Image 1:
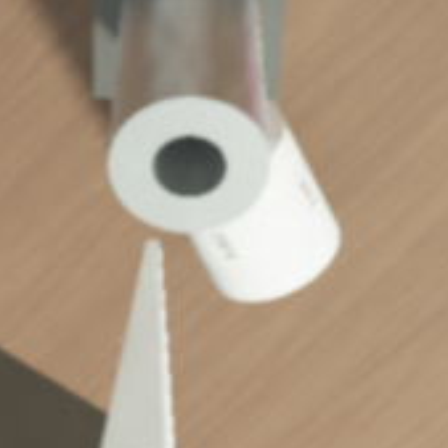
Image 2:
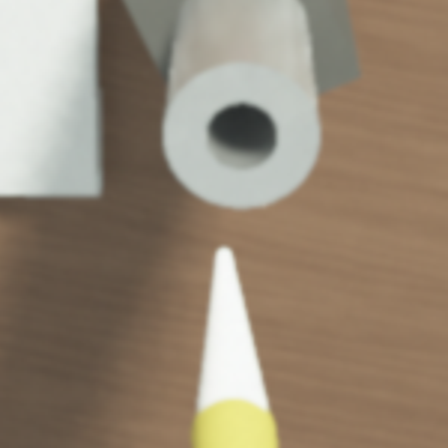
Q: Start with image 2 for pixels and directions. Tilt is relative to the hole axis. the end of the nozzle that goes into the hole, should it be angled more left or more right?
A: right

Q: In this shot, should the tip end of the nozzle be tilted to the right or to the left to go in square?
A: It should be tilted to the right.

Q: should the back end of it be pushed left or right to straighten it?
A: left

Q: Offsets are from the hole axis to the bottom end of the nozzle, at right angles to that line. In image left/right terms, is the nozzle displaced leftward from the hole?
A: Yes

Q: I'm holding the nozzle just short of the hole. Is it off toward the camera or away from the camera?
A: It's off away from the camera.

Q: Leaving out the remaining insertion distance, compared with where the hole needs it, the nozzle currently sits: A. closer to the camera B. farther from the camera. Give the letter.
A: B
